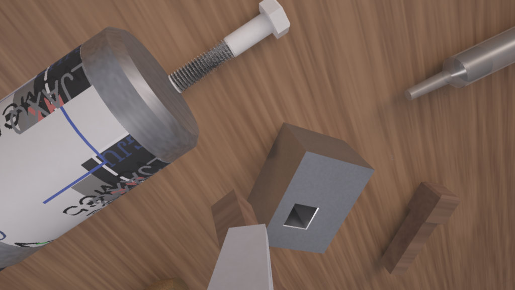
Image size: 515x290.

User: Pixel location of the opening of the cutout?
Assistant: (301, 216)

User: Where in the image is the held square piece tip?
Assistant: (231, 205)

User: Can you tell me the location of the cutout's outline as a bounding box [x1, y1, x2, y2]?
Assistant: [283, 204, 318, 229]

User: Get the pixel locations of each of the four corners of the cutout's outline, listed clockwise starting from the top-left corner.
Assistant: (295, 204), (318, 208), (306, 229), (283, 225)

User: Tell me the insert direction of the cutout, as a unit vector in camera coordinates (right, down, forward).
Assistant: [-0.25, -0.47, 0.85]

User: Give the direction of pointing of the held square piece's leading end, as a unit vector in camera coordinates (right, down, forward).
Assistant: [-0.25, -0.47, 0.85]

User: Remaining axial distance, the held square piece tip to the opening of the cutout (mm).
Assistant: 2.1 mm

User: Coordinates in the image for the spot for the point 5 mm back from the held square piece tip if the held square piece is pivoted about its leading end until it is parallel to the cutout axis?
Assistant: (234, 217)

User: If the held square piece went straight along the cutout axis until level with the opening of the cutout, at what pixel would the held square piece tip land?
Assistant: (229, 201)

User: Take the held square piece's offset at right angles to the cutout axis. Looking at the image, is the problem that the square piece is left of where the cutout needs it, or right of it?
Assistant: It's left of it.

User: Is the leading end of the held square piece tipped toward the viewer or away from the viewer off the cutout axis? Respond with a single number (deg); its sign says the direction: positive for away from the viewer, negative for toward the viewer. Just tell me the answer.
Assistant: 0

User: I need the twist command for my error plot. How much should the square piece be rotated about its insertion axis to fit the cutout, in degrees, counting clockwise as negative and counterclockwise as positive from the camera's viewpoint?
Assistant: 31°

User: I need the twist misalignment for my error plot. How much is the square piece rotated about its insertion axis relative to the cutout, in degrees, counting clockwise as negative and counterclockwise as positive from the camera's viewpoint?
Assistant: -31°

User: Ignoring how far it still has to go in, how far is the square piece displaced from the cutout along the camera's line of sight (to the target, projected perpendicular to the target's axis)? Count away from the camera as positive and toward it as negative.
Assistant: -17.7 mm

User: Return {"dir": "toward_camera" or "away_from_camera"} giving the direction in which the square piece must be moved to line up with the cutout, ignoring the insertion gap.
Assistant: {"dir": "away_from_camera"}

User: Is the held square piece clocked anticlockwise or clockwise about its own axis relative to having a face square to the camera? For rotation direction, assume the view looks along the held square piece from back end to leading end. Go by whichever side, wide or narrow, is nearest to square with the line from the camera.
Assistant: anticlockwise
